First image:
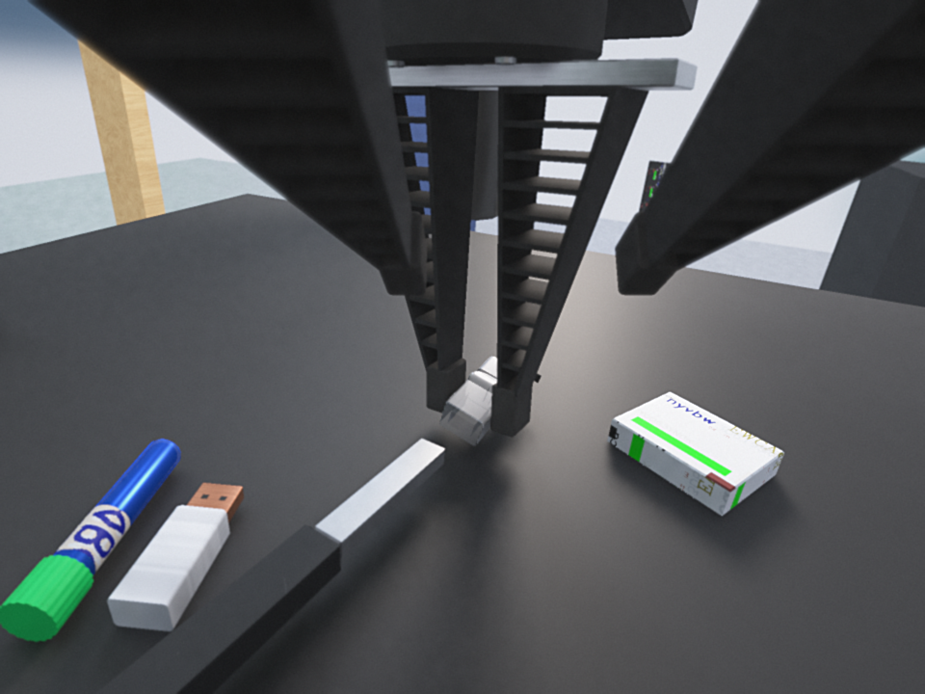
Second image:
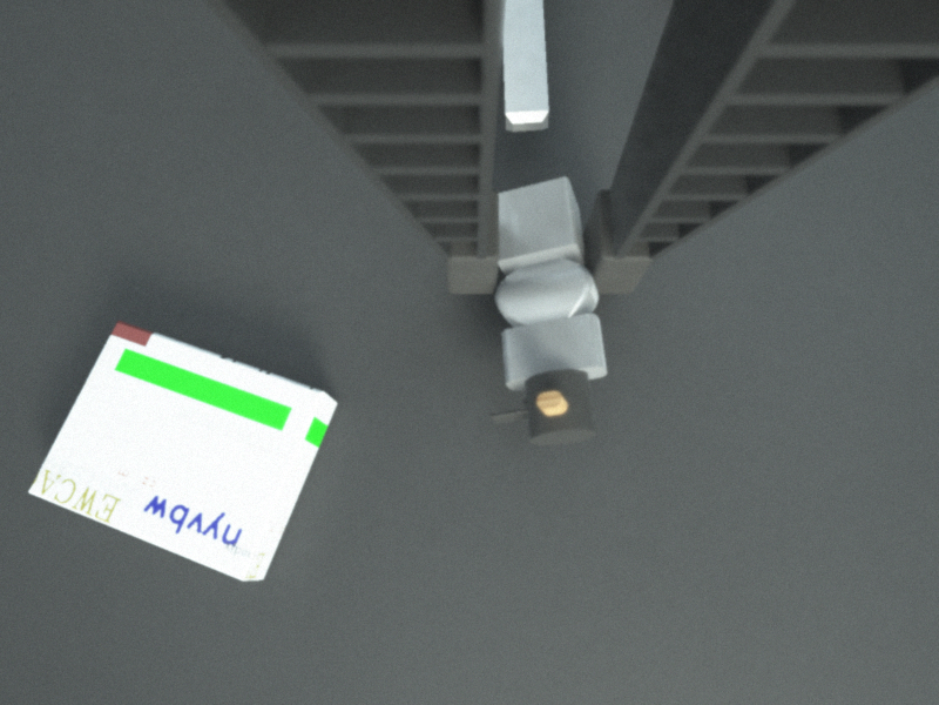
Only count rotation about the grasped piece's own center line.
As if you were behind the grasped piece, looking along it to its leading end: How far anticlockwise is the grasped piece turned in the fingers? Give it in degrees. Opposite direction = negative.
+19.2

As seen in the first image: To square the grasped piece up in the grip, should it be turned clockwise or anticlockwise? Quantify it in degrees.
Anticlockwise, 19.2°
